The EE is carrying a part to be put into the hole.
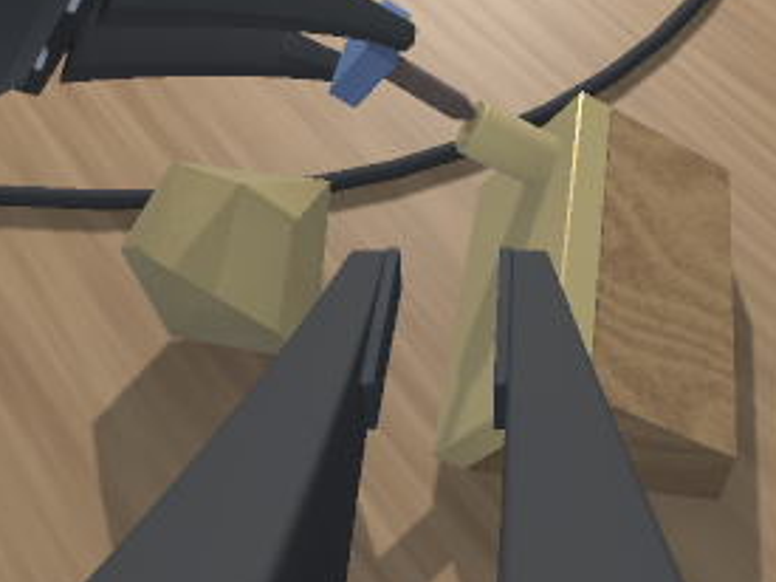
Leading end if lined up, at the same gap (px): (469, 124)
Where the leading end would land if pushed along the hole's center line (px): (473, 115)
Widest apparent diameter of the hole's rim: 31 px
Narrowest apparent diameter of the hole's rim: 10 px
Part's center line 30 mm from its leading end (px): (366, 50)
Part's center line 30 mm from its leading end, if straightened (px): (361, 58)
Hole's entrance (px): (470, 125)
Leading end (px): (472, 115)
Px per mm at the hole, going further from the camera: 1.3
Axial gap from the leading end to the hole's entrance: 0.3 mm
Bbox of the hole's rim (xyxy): [462, 111, 478, 139]
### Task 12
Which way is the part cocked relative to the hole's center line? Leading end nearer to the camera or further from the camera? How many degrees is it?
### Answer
Further, 1 degree
